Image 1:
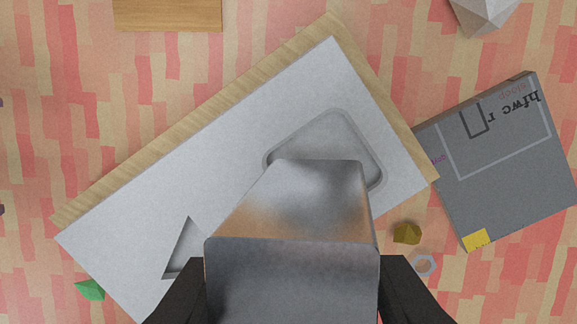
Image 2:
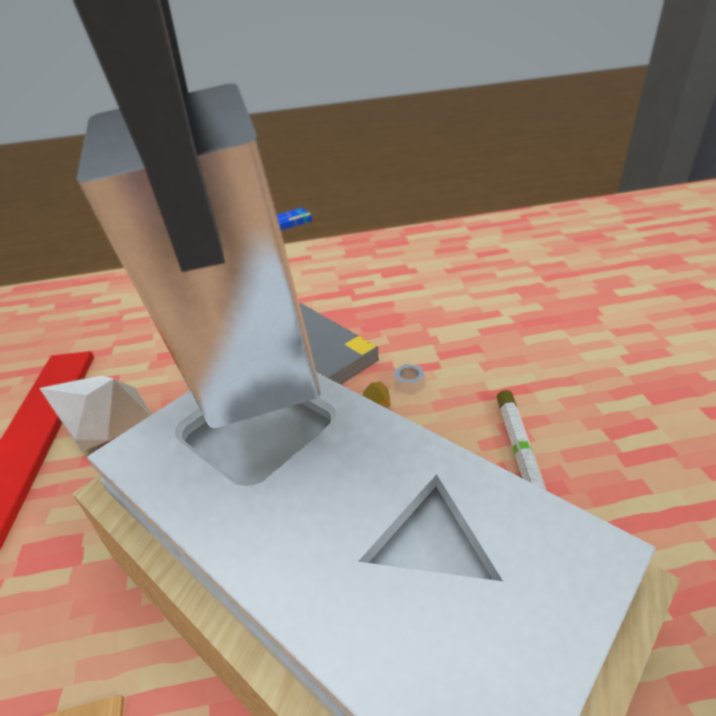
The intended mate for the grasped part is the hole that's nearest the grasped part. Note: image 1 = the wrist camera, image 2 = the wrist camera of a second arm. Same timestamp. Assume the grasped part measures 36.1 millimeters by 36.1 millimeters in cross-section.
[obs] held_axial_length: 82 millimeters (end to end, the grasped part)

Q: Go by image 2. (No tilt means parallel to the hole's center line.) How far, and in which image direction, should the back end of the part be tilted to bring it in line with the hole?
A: 5° to the right
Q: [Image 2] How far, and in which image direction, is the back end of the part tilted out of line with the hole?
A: 5° to the left
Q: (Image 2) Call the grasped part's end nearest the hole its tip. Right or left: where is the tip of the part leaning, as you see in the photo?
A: right
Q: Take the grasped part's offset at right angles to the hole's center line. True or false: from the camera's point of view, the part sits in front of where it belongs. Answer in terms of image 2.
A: True
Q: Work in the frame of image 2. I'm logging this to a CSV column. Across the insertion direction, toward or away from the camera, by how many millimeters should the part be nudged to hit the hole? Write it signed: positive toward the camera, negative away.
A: -6.3
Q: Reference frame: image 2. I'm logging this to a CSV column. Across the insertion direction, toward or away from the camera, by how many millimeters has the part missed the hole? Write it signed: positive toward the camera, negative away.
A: 6.3
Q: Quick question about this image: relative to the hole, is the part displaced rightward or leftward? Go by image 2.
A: It's displaced rightward.
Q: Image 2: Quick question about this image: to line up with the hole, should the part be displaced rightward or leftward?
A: It should be displaced leftward.
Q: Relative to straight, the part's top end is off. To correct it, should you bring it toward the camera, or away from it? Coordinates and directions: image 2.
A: away
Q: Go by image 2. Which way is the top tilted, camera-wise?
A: Toward the camera.
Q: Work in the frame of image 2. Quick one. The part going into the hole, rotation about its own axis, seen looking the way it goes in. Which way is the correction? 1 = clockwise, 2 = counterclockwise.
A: 2
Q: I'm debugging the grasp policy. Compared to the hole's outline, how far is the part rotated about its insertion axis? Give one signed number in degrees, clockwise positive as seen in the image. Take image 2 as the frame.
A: 34°
